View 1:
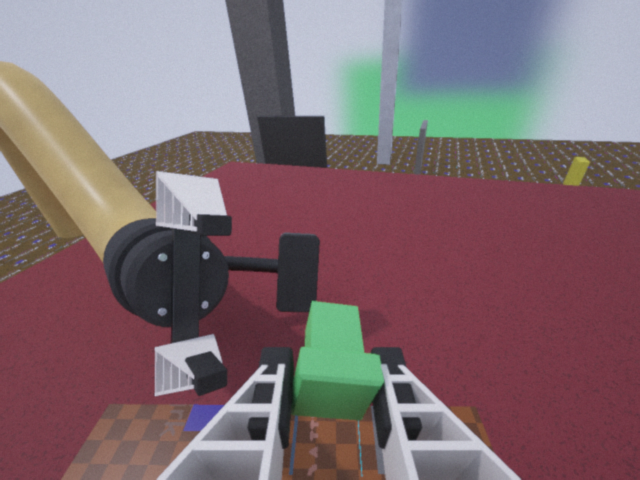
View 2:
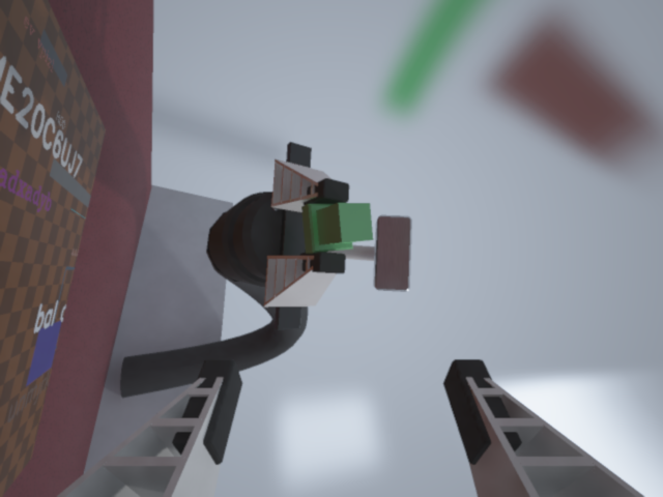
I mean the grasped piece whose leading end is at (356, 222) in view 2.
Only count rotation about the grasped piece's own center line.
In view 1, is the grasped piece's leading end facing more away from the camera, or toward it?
Away
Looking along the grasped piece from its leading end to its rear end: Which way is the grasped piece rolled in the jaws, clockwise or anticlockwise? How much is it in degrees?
10 degrees anticlockwise
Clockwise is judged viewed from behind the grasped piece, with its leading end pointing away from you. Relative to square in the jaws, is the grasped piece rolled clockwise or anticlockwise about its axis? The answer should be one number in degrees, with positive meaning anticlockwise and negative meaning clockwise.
-10
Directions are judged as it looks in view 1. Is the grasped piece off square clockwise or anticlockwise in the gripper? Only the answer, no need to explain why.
Clockwise
